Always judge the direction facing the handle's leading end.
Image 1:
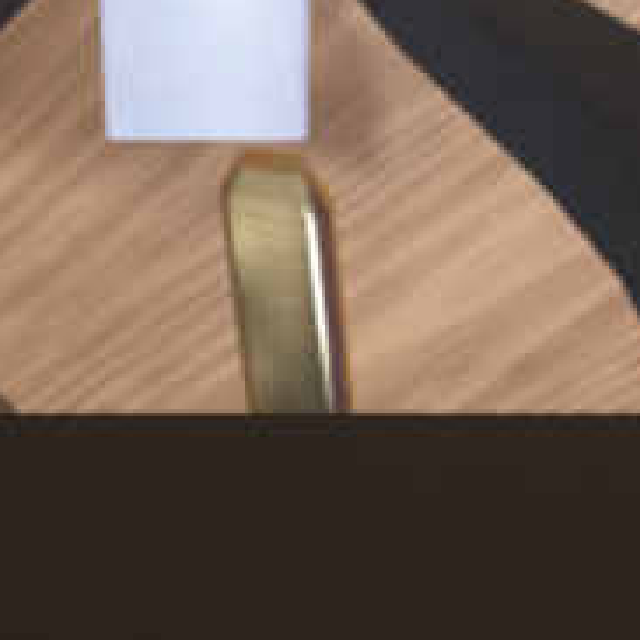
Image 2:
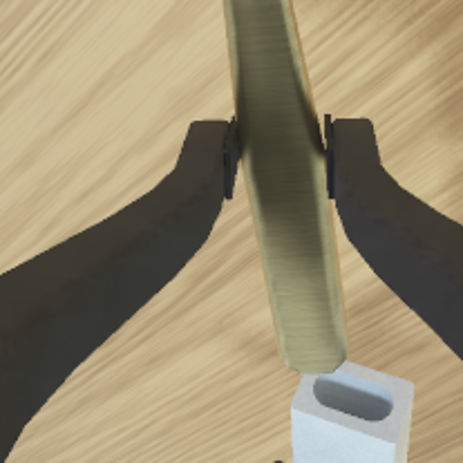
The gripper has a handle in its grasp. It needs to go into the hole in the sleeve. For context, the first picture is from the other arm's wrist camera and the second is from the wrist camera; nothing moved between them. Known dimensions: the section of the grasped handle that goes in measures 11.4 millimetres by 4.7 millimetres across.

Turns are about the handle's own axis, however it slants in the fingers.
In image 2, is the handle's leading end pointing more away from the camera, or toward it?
away
